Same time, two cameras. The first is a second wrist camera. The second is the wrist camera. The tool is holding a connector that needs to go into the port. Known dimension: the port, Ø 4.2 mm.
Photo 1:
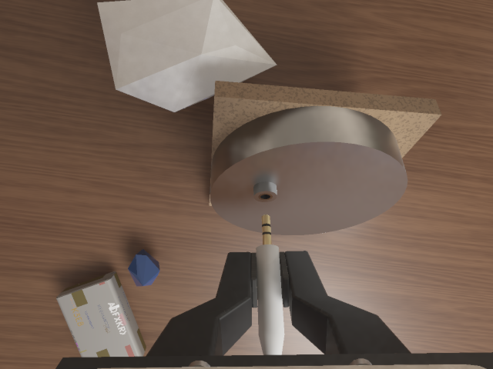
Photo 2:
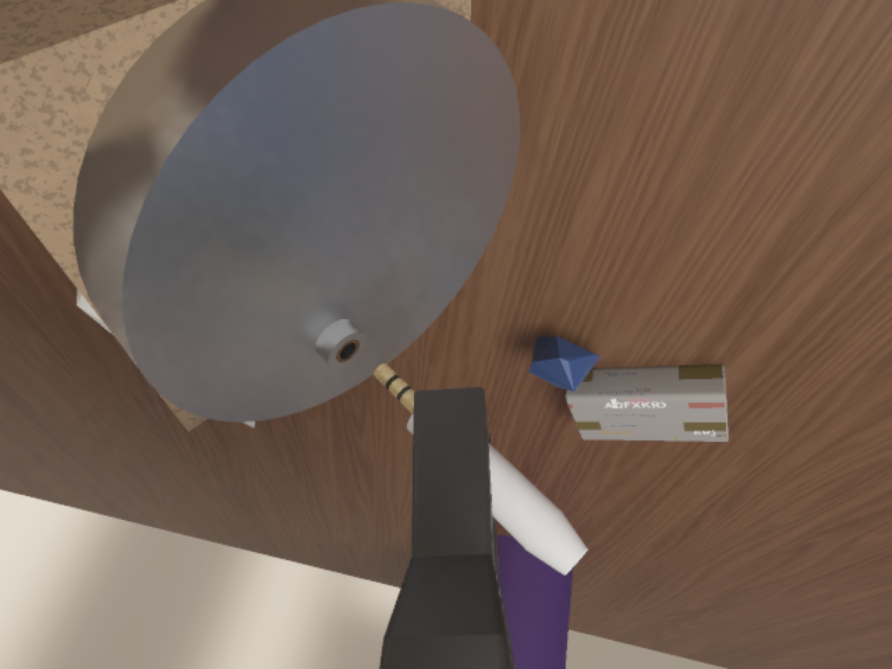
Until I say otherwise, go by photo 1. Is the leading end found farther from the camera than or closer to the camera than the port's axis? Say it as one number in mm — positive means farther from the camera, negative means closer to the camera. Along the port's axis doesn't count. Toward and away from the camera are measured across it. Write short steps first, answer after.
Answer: Photo 1: leading end at x=265, y=215, port at x=265, y=196
Photo 2: leading end at x=378, y=368, port at x=348, y=350
Let g be the gap along the axis, d the offset away from photo 1's camera, and s the offset to the right in photo 1
s ≈ -0.2 mm
In photo 1 it looks 7.9 mm out along the axis: 0.88 g + 0.47 d = 7.9
In photo 2 it looks 1.9 mm across the axis (right is positive): 0.99 d + 0.11 s = 1.9
Solving: g = 7.9 mm, d = 1.9 mm
Answer: 1.9

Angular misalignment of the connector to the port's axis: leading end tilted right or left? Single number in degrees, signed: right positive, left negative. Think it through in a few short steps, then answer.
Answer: Leading end at x=265, y=215
30 mm back along its center line: x=269, y=290
If it were straight, that would be at x=268, y=289
The difference has a component of 0.5 px right
At about 2.72 px/mm, that's 0.5 / 2.72 = 0.2 mm
Its tail end leans asin(0.2 / 30) = 0° that way
Answer: 0

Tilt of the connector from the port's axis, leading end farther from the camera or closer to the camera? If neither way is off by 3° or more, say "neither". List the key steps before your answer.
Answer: If it were straight, the connector would be seen about 65° from end-on
It's seen about 66° from end-on
Its tail end leans 66 - 65 = 1° farther from the camera, so its leading end points closer to the camera
Answer: neither
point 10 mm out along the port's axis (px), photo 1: x=266, y=218
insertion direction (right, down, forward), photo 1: [-0.01, -0.86, 0.51]
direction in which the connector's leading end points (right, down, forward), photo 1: [-0.02, -0.87, 0.50]
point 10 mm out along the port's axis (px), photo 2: x=377, y=381
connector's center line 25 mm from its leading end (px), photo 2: x=463, y=451
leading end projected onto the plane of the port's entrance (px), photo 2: x=355, y=345
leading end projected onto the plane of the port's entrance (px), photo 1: x=265, y=199
